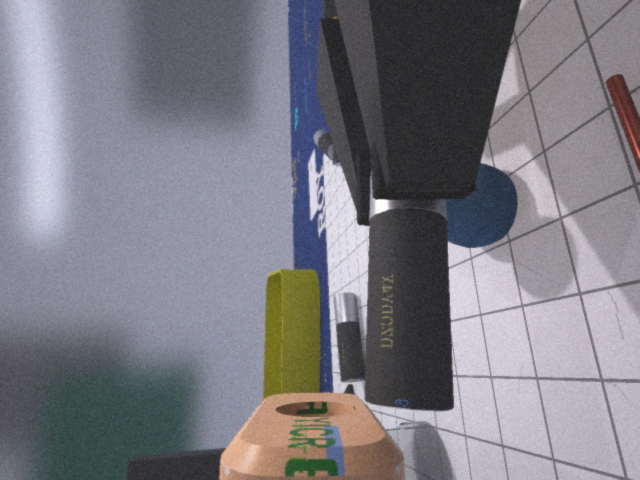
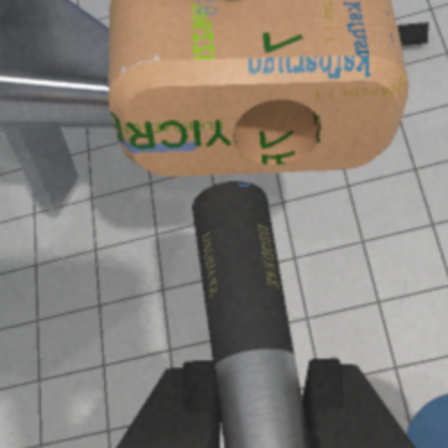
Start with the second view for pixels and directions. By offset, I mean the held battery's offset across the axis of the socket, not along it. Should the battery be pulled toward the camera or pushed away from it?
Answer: pulled
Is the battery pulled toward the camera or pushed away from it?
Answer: pushed
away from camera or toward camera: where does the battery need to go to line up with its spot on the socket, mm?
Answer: toward camera, 14.4 mm
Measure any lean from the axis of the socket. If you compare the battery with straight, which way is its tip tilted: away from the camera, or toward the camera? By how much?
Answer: Toward the camera, 5 degrees
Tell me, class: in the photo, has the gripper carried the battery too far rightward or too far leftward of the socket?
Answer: It has carried it too far leftward.
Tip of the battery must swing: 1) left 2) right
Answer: 2
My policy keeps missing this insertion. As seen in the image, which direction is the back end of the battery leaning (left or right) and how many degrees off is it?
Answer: Right, 4 degrees
